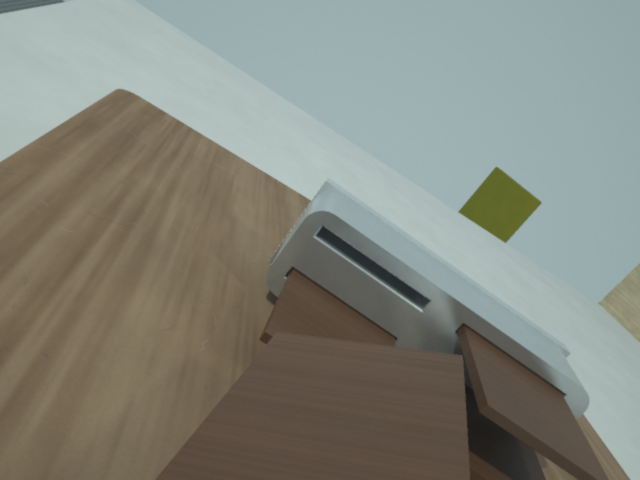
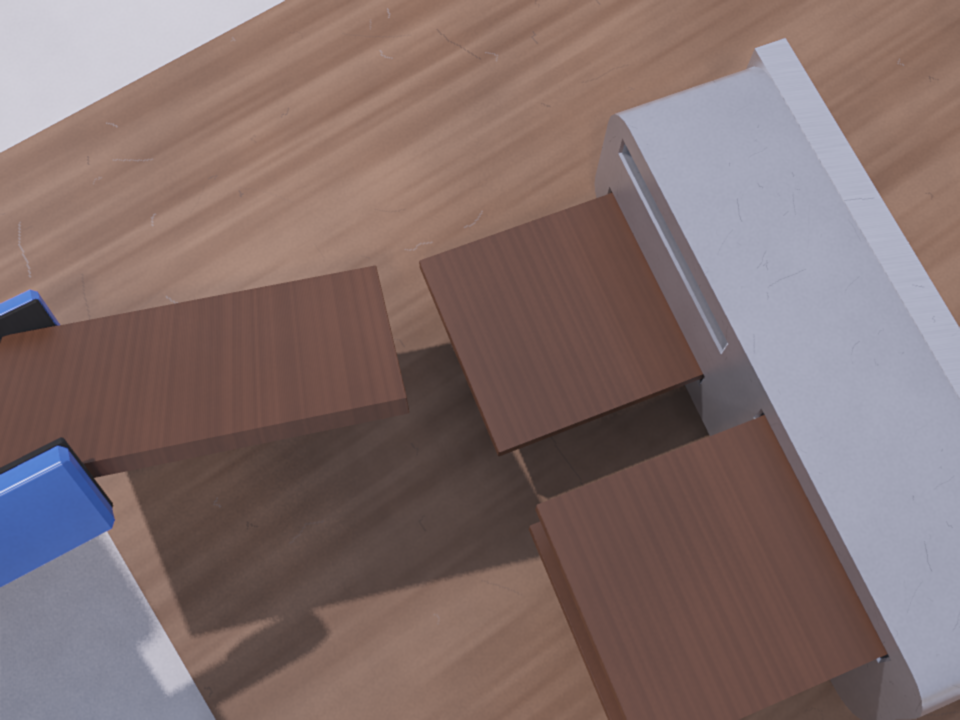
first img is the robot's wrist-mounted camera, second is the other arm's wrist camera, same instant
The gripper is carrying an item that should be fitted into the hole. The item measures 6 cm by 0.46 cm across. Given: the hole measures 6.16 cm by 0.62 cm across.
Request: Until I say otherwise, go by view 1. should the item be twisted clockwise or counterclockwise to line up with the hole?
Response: clockwise
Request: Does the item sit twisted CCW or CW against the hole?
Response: It sits twisted 34° CCW.
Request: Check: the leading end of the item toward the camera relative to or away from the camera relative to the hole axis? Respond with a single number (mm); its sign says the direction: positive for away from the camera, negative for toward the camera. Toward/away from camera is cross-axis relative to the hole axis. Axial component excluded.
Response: -3
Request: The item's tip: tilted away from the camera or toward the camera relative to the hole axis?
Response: Away
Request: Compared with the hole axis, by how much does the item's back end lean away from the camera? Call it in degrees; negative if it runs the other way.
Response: -6
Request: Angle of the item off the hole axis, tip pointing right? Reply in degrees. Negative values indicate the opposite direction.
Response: 7
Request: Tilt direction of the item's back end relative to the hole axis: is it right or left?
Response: Left
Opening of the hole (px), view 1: [373, 269]
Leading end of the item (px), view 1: [365, 349]
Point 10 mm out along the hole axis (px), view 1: [372, 277]
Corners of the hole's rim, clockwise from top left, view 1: [322, 226], [430, 301], [422, 310], [315, 236]
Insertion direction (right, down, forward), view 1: [0.12, -0.32, 0.94]
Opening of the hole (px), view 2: [670, 243]
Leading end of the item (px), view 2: [391, 332]
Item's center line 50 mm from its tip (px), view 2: [189, 372]
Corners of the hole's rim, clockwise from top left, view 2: [623, 141], [726, 342], [720, 351], [619, 153]
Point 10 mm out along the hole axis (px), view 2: [635, 256]
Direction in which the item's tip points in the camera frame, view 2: [0.98, -0.20, 0.10]
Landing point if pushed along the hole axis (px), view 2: [667, 233]
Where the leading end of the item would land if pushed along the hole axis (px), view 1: [371, 263]
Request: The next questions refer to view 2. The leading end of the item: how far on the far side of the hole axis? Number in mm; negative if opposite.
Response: -1
